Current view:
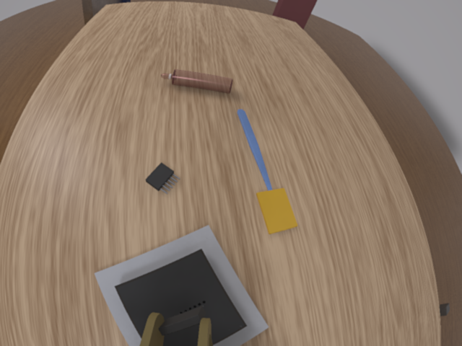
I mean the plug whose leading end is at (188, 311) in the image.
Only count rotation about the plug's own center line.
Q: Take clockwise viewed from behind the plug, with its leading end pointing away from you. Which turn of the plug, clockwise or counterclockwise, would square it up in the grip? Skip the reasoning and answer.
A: clockwise
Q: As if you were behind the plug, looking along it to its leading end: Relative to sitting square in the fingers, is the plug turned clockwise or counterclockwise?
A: counterclockwise
